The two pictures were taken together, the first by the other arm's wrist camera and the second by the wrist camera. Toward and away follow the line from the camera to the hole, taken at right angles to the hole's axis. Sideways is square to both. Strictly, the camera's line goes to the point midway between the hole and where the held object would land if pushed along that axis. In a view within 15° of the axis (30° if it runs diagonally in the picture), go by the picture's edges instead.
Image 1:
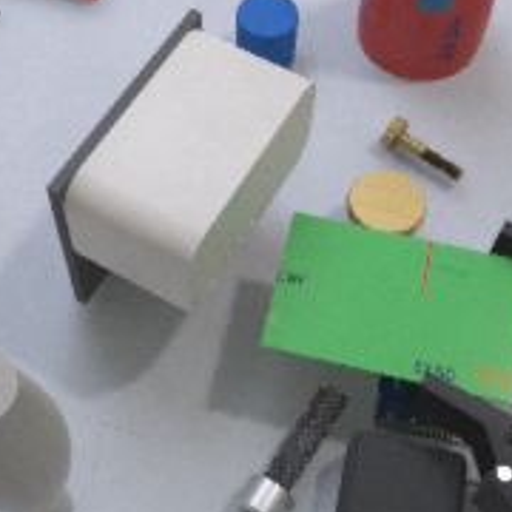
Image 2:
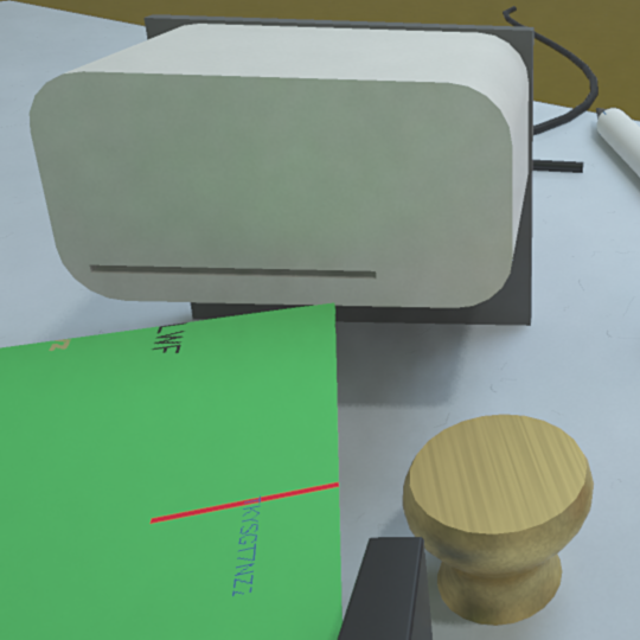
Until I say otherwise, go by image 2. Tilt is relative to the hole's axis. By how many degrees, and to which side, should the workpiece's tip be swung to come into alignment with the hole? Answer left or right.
12 degrees, right
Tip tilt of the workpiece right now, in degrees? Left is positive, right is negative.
+12°
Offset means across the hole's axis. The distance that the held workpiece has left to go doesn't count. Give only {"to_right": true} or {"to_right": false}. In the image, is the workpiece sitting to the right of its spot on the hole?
{"to_right": false}
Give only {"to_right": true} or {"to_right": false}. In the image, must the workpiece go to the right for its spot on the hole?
{"to_right": true}
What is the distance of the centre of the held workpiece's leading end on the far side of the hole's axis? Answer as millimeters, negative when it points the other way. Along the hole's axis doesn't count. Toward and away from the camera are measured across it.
3.4
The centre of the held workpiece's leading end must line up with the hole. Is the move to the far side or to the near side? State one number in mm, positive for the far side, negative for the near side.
-3.4
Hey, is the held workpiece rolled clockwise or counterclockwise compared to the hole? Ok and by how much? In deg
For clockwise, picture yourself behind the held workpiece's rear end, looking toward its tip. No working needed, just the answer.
2° counterclockwise
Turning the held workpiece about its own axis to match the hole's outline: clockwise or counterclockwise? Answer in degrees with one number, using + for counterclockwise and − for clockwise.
-2
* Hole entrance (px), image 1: (237, 243)
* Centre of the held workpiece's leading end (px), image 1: (277, 276)
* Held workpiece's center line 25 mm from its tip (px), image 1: (347, 291)
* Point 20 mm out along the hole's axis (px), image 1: (287, 268)
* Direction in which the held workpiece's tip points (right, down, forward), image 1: [-0.97, -0.22, 0.11]
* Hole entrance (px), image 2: (234, 272)
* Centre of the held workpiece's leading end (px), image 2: (172, 326)
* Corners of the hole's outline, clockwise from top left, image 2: (92, 265), (372, 271), (373, 279), (94, 273)
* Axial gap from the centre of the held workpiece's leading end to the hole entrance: 18.2 mm
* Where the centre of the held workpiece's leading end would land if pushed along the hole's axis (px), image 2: (216, 277)
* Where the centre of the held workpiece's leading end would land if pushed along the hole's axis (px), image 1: (232, 253)
